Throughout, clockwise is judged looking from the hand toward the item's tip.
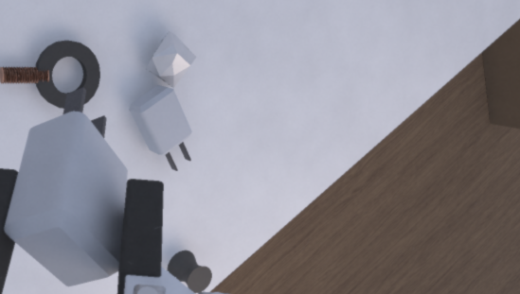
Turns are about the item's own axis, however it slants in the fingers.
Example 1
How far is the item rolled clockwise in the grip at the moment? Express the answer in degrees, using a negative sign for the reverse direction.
-31
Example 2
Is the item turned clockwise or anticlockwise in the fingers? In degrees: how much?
31° anticlockwise
